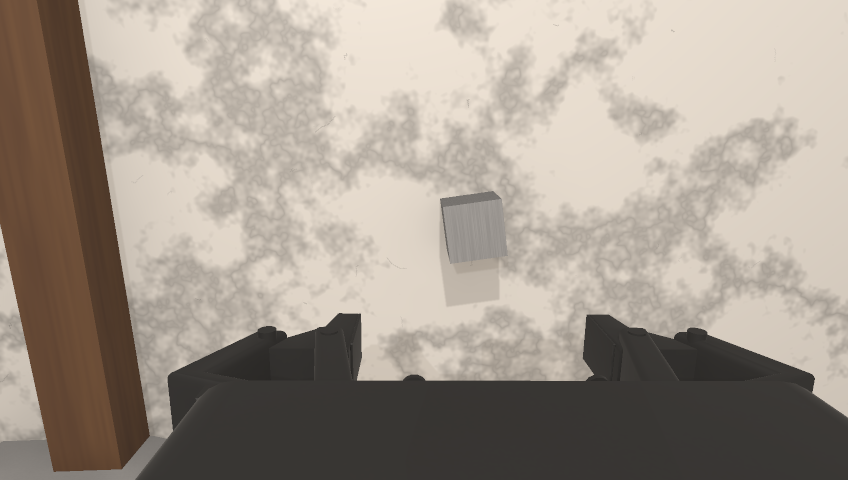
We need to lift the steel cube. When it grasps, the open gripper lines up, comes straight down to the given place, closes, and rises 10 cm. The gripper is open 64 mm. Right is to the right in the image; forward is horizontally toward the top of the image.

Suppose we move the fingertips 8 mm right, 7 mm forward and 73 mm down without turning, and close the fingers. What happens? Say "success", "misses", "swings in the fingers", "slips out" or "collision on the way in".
success

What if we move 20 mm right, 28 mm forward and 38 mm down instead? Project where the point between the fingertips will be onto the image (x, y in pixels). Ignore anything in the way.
(519, 216)

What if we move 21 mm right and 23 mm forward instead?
(552, 256)
